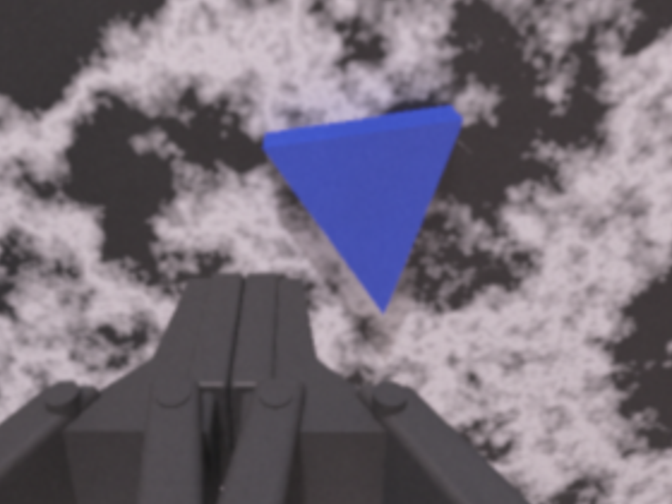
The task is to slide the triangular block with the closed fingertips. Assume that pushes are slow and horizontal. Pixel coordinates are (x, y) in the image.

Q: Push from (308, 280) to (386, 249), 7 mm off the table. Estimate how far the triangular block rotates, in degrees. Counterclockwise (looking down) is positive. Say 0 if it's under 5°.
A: 34
